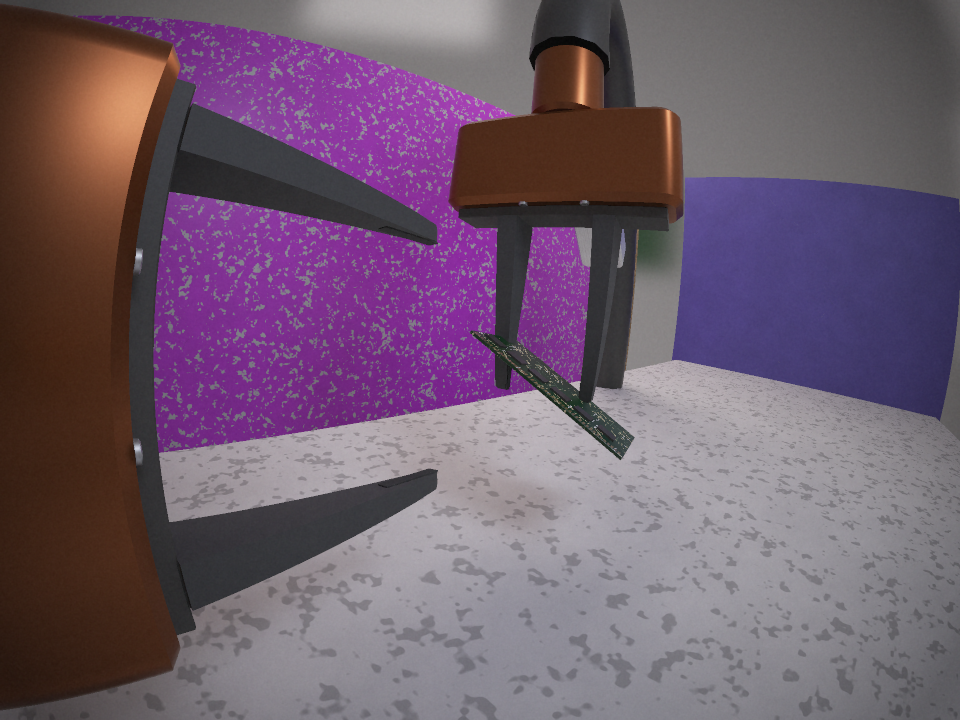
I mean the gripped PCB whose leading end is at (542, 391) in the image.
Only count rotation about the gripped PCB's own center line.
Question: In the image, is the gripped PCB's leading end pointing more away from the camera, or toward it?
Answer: Toward

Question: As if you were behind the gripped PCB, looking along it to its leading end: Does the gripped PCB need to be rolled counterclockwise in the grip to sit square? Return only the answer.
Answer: No

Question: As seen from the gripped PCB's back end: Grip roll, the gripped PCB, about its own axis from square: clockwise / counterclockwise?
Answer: Counterclockwise

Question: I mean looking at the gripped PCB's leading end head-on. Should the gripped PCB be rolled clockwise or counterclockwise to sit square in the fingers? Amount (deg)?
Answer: 30° counterclockwise

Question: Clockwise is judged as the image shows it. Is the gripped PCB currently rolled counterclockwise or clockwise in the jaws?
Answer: Clockwise
